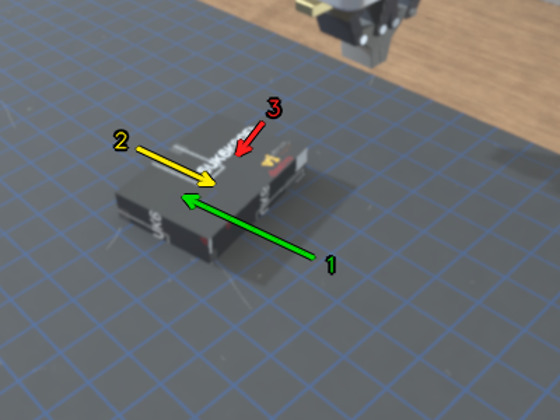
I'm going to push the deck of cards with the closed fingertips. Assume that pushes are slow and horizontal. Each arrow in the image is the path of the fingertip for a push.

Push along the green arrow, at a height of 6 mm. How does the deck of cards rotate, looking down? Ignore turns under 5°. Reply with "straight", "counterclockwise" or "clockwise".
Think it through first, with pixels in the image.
The push goes from [312, 257] to [185, 197].
In the image, it goes mostly left.
The center of mass is at [213, 182].
The push's line passes below the center of mass.
Pushing left, below the center of mass, turns it clockwise.
Answer: clockwise
